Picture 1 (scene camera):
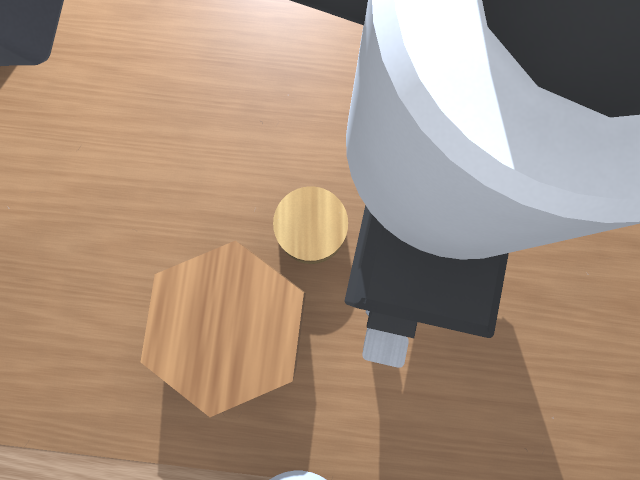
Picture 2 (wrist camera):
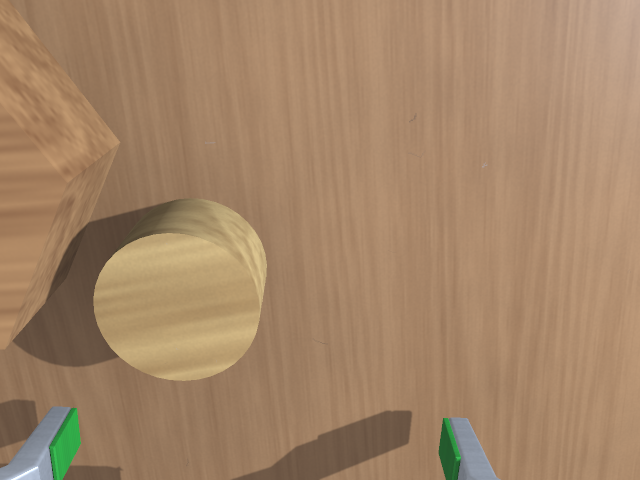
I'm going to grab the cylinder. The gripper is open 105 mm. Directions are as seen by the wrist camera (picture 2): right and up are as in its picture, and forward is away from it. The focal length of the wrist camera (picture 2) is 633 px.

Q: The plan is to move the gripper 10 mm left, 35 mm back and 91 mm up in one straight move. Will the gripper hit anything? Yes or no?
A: Yes

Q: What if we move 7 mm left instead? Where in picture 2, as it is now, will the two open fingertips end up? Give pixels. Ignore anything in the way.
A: [56, 425] and [418, 435]

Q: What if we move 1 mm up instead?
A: [79, 421] and [440, 430]

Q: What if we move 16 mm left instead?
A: [25, 425] and [387, 435]
